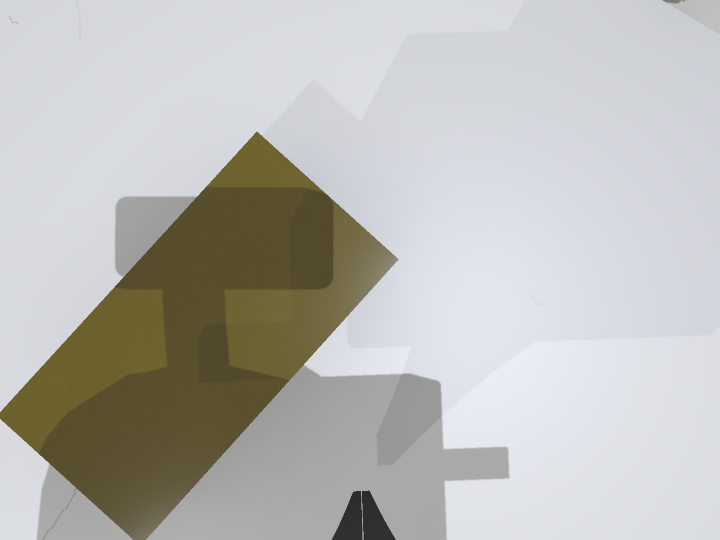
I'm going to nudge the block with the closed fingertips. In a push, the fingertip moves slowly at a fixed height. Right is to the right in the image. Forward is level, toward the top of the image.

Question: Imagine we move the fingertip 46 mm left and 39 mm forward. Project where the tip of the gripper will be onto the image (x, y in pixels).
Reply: (194, 363)

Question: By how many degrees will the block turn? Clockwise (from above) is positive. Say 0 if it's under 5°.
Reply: 22
